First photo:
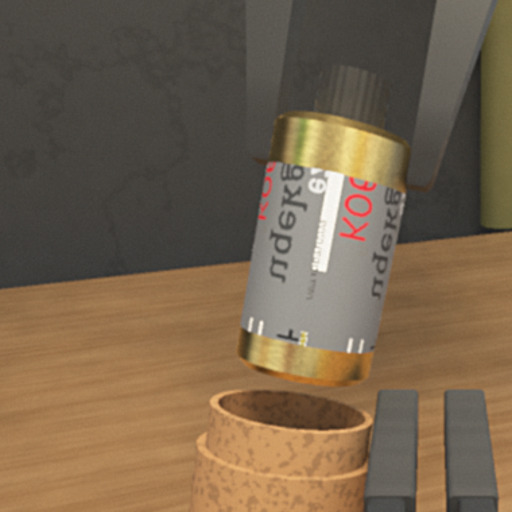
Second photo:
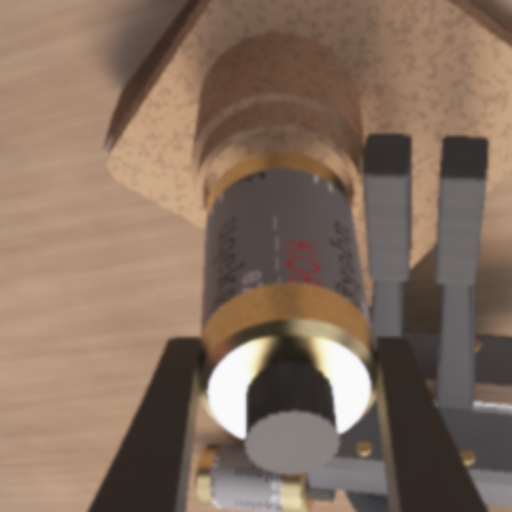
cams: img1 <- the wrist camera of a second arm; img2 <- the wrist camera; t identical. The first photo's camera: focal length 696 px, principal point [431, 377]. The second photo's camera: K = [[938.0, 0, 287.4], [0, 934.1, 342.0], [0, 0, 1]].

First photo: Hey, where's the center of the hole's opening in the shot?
[293, 409]

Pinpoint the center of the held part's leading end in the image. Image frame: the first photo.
[302, 371]

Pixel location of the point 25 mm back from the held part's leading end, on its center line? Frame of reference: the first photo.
[320, 271]

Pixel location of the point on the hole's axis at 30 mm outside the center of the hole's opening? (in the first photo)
[310, 288]

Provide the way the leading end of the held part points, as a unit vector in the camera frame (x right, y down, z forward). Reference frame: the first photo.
[-0.21, 0.97, 0.16]

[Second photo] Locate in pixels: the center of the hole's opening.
[278, 197]

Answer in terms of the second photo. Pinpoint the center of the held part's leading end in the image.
[278, 209]

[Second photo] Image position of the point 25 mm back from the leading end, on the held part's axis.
[282, 278]

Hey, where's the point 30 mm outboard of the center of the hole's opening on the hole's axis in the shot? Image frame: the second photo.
[277, 278]

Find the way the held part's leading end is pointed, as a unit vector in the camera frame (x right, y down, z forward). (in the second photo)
[-0.04, -0.68, 0.74]

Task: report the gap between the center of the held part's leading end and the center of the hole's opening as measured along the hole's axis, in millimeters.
9.2

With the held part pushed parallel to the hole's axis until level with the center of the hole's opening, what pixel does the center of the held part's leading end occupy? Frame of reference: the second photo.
[279, 186]

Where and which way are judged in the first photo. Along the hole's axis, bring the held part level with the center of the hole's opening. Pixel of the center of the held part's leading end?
[297, 406]

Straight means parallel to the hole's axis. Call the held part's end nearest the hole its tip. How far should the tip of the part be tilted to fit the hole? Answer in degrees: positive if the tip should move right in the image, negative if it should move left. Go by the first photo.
+2.4°

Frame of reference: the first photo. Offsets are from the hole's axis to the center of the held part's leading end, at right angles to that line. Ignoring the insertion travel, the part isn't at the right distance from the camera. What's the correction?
Bring it closer to the camera.

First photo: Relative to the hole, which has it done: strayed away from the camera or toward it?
away

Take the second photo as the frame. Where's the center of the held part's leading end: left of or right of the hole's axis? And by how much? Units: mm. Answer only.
0.1 mm right
